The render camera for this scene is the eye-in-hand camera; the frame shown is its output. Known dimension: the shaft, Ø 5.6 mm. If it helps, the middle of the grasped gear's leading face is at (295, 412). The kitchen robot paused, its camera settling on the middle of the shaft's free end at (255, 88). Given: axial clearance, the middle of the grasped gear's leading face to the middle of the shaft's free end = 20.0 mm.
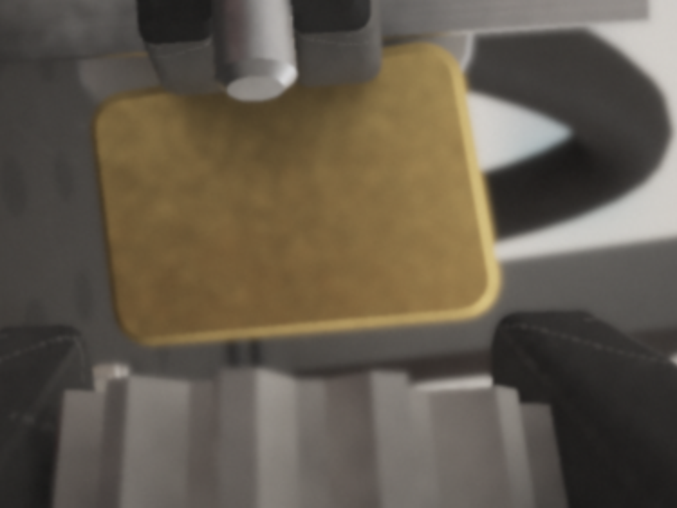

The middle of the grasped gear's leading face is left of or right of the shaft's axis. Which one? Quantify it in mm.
1.2 mm right
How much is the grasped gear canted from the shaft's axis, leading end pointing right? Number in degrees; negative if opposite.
2
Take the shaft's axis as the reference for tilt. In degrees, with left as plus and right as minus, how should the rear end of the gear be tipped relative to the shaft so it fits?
-2°
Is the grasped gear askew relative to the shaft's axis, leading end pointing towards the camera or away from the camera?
Away
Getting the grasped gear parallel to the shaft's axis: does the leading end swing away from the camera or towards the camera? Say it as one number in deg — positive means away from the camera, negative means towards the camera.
-4
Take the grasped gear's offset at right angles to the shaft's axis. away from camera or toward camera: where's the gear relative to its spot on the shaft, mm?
toward camera, 3.1 mm
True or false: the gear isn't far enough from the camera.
True
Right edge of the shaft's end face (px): (284, 87)
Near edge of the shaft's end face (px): (254, 76)
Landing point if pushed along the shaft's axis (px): (272, 67)
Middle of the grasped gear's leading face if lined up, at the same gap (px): (273, 416)
